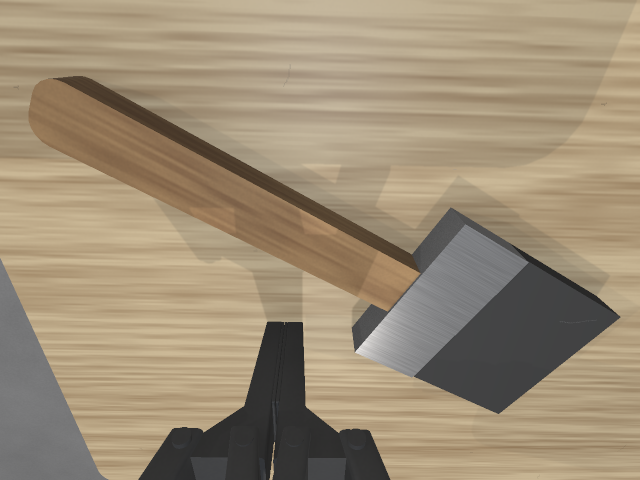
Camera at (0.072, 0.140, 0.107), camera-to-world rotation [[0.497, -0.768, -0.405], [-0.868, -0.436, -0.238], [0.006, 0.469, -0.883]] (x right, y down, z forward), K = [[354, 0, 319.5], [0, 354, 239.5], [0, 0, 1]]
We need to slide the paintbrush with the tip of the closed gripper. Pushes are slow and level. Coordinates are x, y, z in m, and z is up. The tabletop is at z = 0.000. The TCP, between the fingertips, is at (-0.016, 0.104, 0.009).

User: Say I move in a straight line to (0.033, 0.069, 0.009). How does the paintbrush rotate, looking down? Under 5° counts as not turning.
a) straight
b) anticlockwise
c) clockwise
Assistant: a

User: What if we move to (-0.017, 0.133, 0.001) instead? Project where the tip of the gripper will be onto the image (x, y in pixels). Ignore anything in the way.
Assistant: (214, 298)
